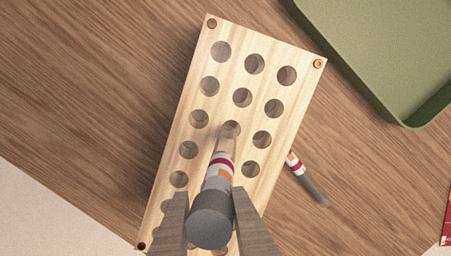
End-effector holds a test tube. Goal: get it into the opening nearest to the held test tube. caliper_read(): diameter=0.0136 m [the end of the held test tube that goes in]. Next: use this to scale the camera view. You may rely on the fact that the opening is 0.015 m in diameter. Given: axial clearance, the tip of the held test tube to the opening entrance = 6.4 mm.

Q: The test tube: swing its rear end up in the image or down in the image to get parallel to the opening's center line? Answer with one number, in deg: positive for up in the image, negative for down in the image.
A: 3

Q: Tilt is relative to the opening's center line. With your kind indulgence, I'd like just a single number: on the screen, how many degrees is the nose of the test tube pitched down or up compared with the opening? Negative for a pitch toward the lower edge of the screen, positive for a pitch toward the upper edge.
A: +3°

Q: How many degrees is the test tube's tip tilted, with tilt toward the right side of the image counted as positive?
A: 7°

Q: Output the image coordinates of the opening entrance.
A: [230, 129]

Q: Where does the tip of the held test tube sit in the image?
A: [228, 134]

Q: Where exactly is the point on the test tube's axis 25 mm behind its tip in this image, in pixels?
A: [225, 146]

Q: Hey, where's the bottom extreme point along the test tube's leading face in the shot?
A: [228, 142]

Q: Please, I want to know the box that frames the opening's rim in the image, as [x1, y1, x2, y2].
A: [220, 119, 240, 139]

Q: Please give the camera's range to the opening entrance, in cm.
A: 19.8 cm

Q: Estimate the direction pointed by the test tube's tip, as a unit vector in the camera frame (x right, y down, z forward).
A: [0.07, -0.28, 0.96]

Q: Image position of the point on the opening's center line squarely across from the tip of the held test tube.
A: [231, 131]
